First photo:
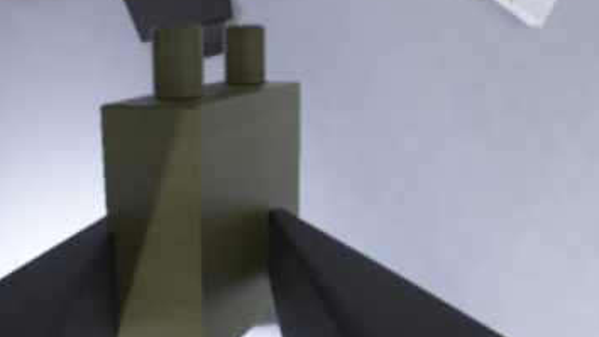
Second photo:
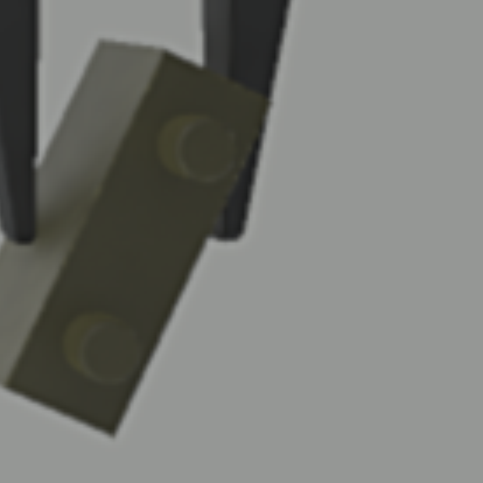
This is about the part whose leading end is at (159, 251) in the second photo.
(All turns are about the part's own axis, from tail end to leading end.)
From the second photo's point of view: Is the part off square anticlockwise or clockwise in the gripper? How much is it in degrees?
Clockwise, 25.5 degrees
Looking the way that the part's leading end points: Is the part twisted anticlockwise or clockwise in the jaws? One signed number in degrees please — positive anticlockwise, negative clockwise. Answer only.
25.5
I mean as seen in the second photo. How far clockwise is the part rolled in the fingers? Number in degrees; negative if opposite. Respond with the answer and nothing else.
25.5
